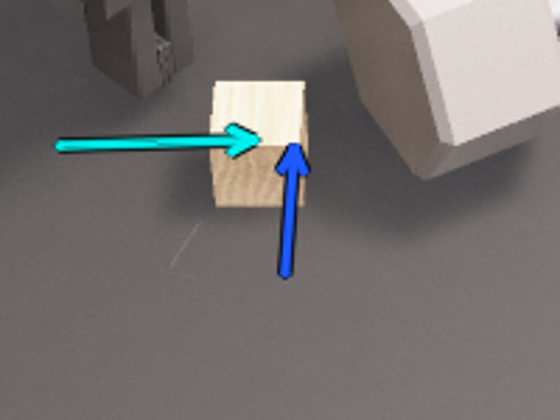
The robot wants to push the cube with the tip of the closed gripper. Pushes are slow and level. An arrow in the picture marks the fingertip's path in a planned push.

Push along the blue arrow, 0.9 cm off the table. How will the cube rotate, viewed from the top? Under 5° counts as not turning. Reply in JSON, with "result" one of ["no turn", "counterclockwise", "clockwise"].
{"result": "counterclockwise"}
